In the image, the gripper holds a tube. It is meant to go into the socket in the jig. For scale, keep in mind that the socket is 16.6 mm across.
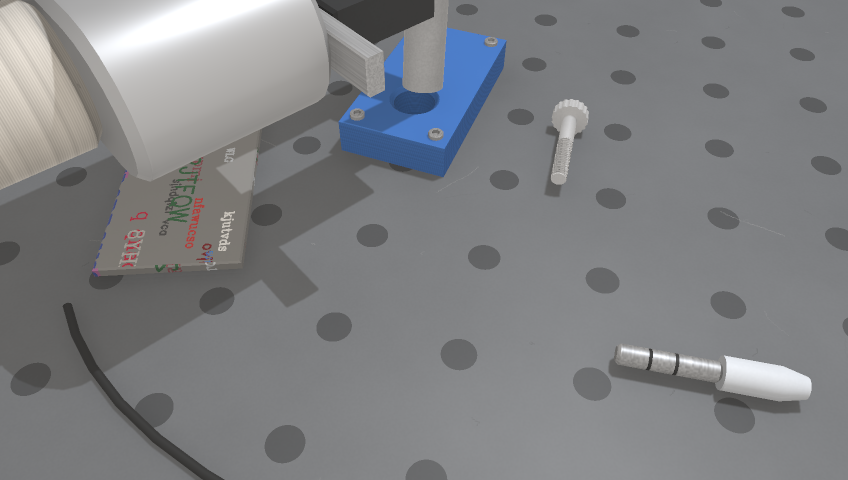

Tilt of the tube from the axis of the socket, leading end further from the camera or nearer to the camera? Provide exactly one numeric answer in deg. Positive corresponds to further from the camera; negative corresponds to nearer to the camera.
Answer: -13.6

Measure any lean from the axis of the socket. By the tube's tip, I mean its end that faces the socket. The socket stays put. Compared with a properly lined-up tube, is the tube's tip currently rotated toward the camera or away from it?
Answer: The tip is rotated 13.6° toward the camera.

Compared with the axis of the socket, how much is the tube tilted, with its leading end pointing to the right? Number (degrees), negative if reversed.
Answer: -2.6

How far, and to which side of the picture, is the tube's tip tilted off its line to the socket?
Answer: 2.6° to the left

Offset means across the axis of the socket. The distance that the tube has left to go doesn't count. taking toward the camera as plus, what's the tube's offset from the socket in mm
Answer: -1.1 mm

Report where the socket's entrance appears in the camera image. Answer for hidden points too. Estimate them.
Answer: (414, 98)

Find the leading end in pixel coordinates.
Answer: (422, 85)

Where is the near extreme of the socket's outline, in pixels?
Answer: (414, 111)

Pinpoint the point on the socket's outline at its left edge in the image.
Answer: (393, 98)

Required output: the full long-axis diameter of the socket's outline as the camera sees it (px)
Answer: 42 px

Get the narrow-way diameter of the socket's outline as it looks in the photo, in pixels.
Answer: 25 px

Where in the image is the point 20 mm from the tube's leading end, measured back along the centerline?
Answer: (425, 34)

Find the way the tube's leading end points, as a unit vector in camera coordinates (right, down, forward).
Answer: [-0.05, 0.82, 0.56]

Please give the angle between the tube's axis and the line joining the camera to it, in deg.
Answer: 68.6 degrees

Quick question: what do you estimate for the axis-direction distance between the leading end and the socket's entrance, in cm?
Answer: 0.56 cm

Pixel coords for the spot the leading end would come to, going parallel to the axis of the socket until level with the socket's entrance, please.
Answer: (422, 97)

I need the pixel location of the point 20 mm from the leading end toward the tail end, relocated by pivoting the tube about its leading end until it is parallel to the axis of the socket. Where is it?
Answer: (422, 40)

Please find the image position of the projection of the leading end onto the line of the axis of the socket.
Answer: (414, 87)
